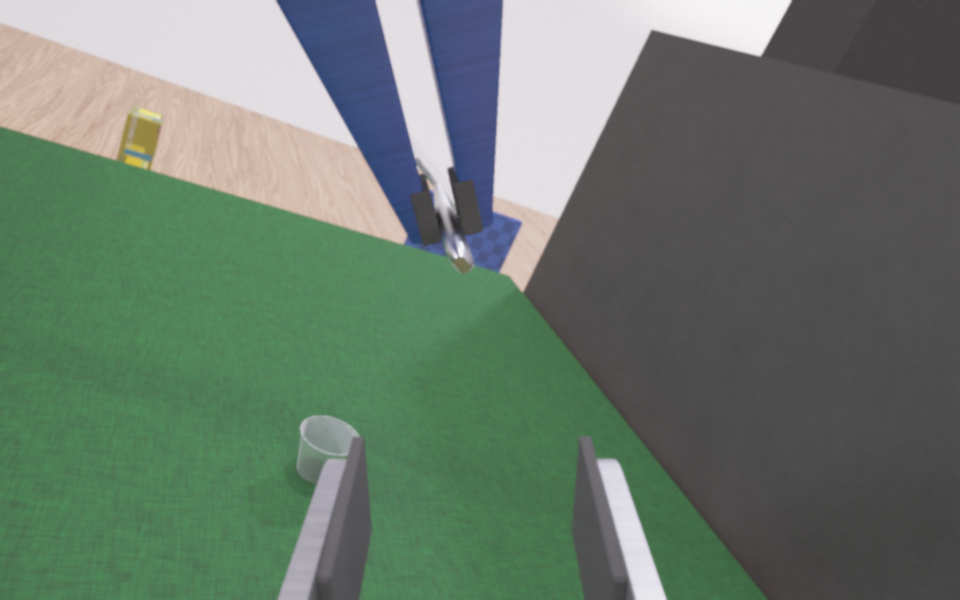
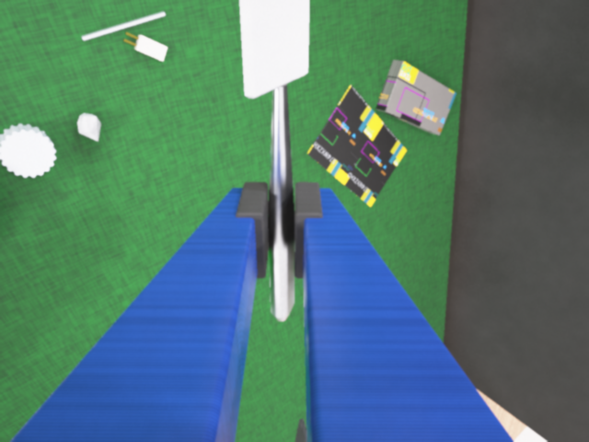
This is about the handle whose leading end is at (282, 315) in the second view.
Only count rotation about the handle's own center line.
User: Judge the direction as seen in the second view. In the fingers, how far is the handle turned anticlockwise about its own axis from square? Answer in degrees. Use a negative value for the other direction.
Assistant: -23.6

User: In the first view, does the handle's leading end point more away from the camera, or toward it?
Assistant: Toward
